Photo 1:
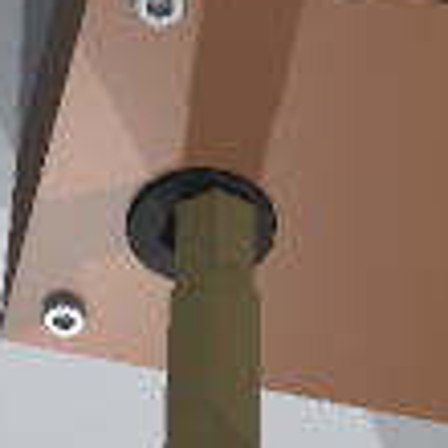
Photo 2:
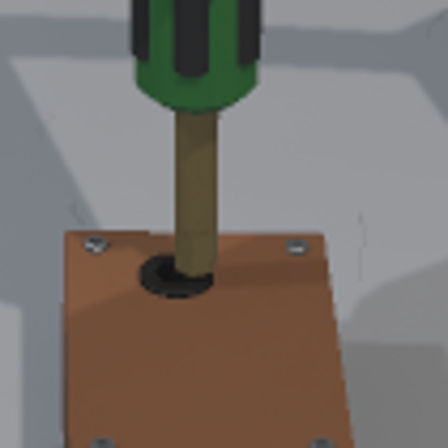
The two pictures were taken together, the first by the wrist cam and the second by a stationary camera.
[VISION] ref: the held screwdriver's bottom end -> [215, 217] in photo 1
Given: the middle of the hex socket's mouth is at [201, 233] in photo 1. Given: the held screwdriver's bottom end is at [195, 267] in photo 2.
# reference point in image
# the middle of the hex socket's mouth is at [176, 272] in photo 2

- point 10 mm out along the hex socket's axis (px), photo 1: [201, 312]
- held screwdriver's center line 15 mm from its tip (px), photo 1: [213, 344]
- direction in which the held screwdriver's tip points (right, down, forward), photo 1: [0.01, -0.82, 0.58]
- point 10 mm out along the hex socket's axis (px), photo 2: [178, 226]
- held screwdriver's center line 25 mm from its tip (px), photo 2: [196, 148]
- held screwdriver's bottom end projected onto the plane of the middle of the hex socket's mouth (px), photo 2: [195, 273]
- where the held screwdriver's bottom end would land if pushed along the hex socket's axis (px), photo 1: [215, 206]
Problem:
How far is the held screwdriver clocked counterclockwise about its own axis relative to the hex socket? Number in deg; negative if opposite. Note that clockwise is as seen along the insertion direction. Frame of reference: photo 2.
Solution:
15
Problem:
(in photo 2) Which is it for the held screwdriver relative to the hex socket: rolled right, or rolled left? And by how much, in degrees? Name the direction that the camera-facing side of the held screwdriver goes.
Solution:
15° right
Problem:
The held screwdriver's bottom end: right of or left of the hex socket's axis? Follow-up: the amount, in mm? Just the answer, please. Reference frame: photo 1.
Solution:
1.3 mm right
